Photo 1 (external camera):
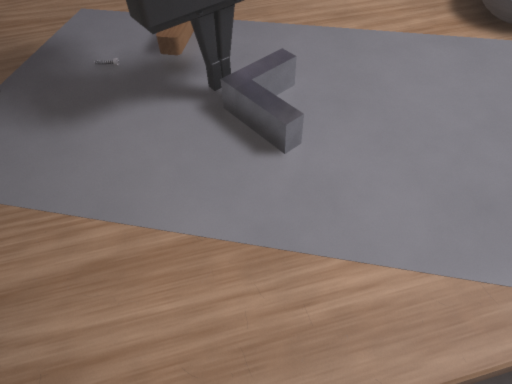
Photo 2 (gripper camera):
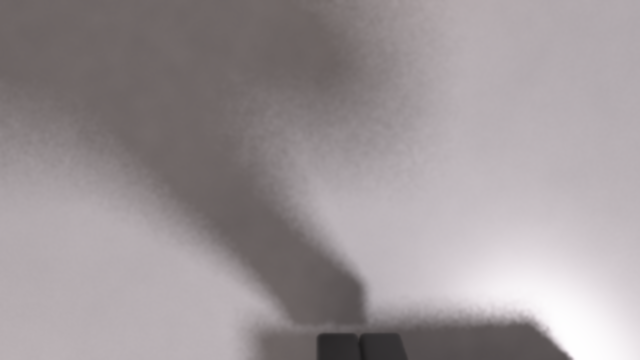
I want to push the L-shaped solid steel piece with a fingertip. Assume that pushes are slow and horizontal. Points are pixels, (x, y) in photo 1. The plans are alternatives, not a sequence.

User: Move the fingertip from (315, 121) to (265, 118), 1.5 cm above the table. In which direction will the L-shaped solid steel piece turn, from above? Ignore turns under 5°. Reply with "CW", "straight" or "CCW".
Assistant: CW

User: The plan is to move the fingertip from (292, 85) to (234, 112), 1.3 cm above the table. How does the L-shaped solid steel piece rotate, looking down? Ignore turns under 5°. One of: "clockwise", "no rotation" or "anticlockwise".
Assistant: no rotation

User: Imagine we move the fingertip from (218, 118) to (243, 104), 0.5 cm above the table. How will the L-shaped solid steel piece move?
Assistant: It slides, and turns clockwise by about 20° (seen from above).

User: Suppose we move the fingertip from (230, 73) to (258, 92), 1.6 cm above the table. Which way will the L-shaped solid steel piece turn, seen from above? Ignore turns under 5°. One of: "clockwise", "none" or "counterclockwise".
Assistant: none

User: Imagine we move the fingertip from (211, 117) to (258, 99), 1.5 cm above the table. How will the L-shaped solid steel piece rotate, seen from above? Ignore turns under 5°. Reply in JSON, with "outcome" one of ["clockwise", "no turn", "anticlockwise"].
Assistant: {"outcome": "no turn"}

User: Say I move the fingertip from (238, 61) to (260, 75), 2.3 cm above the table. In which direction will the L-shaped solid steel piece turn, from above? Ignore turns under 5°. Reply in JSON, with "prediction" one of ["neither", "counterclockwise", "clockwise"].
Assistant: {"prediction": "clockwise"}
